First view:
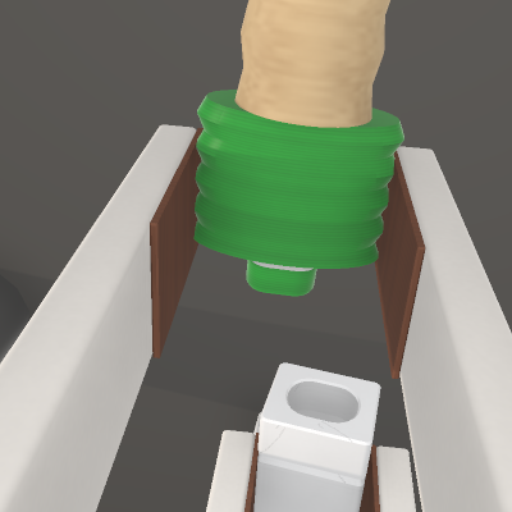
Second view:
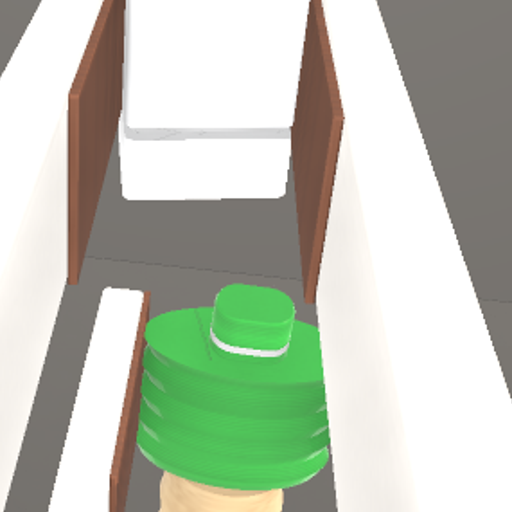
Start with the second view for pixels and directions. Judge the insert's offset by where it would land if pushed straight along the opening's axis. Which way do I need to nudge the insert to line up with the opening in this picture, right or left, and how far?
Left, 9.9 mm
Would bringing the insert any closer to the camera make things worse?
No
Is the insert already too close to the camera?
No
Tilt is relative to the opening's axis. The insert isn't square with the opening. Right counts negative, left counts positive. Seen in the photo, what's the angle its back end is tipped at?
2°
